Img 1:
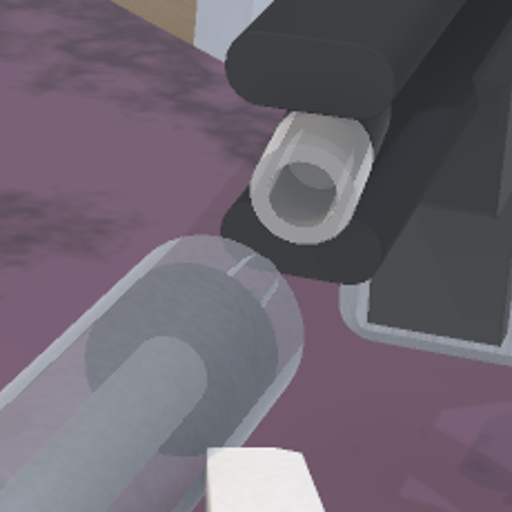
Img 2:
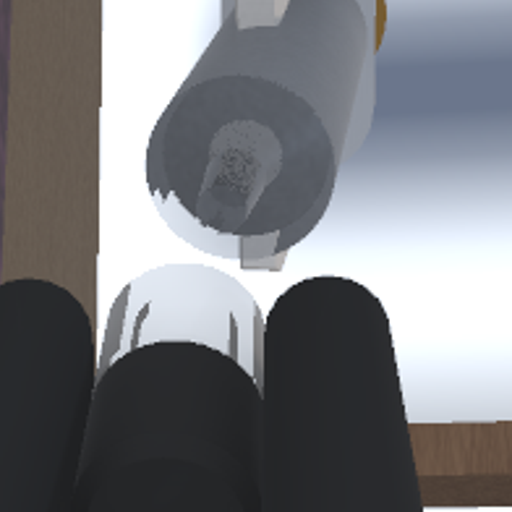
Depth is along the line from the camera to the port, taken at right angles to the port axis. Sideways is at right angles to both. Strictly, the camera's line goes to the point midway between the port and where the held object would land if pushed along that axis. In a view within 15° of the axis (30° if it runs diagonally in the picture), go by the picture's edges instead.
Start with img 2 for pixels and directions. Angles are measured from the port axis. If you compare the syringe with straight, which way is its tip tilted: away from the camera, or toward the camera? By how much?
Toward the camera, 6 degrees
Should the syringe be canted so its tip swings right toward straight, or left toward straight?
Right
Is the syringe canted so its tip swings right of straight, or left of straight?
Left
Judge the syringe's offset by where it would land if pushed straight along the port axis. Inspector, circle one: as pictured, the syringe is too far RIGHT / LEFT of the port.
Right
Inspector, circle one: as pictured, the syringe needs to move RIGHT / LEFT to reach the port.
Left
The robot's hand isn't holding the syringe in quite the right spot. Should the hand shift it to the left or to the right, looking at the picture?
It should shift it to the left.
